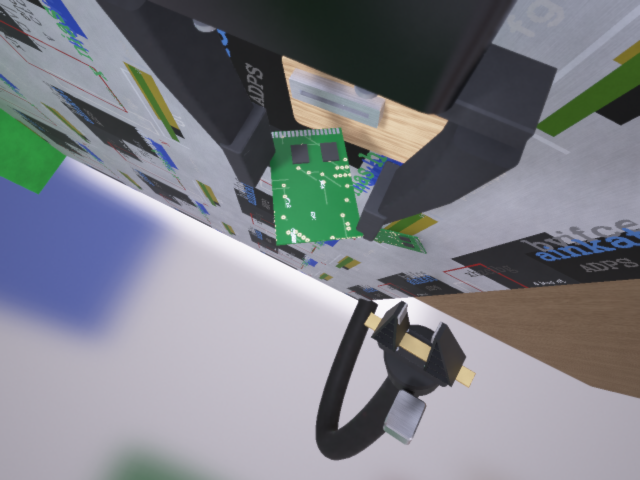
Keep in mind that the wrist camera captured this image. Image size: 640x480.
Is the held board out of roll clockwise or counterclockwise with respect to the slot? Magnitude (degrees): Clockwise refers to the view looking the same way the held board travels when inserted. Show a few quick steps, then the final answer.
Across its tip, its midline runs from (267, 133) to (341, 128)
Matched to the slot, that would run from (268, 135) to (341, 126)
So it's rolled about 5° clockwise
So: 5 degrees clockwise
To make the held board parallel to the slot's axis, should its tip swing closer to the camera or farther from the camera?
Closer
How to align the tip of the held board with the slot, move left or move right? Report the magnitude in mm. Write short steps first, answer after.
Tip at (304, 130), slot at (333, 103)
Gap along the axis ≈ 20.1 mm
Pushed straight in, it lands at (322, 98)
Its miss has a component of 12.3 px left
Scale that way ≈ 2.02 px/mm
Offset = 12.3 / 2.02 = 6.1 mm
So: 6.1 mm right
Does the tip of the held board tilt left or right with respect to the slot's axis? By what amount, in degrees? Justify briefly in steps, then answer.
Tip at (304, 130)
50 mm back along its center line: (317, 218)
If it were straight, that would be at (256, 218)
The difference has a component of 51.8 px right
At about 2.27 px/mm, that's 51.8 / 2.27 = 22.8 mm
Its rear end leans asin(22.8 / 50) = 27° that way, so its tip points left
So: 27 degrees left
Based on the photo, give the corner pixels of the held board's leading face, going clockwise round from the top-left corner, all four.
(267, 131), (341, 127), (340, 129), (267, 134)
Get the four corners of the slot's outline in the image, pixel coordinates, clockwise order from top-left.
(299, 89), (368, 114), (368, 118), (300, 94)
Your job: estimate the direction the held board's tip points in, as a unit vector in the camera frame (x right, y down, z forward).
[-0.13, -0.89, 0.44]
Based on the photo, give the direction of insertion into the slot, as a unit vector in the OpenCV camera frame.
[0.43, -0.87, 0.23]
